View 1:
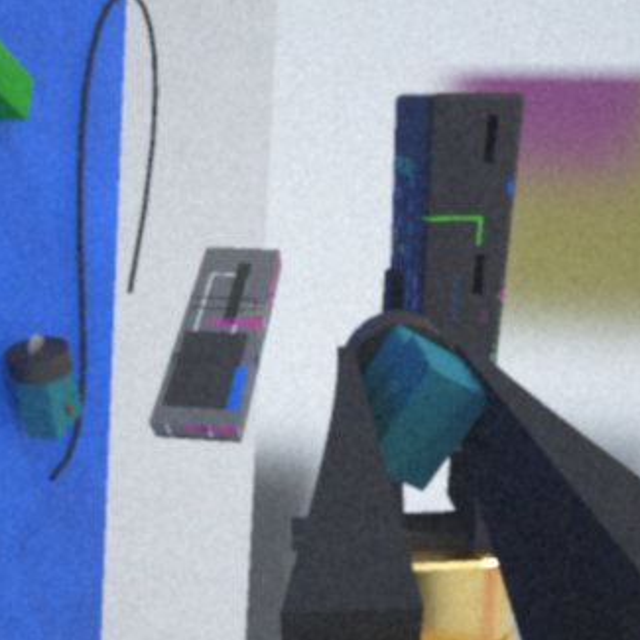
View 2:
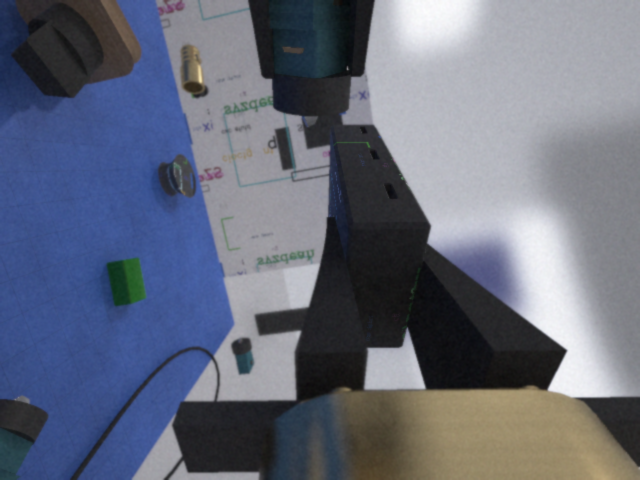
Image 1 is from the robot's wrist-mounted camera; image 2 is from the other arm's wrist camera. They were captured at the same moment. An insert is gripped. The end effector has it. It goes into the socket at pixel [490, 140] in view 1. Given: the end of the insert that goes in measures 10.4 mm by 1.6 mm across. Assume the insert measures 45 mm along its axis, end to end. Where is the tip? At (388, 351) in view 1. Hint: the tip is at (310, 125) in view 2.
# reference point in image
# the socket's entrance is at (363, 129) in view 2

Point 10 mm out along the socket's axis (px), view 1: (502, 143)
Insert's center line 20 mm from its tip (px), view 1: (403, 382)
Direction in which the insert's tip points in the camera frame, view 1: [-0.08, -0.43, 0.90]
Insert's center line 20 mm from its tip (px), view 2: (311, 59)
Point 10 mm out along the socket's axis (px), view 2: (365, 108)
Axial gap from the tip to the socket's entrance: 16.0 mm
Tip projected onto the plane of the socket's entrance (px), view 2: (311, 169)
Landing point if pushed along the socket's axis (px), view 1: (380, 331)

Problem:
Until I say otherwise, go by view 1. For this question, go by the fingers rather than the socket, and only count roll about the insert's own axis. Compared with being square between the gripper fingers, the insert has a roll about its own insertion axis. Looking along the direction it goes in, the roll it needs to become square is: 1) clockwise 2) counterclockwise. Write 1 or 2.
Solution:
2

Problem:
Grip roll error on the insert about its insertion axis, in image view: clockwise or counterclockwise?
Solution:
clockwise

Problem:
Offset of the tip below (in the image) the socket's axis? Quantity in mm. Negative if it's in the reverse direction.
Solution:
48.6

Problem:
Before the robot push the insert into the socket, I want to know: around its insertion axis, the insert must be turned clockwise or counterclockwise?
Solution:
Counterclockwise

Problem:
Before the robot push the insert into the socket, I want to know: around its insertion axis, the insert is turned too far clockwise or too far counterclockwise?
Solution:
Too far clockwise
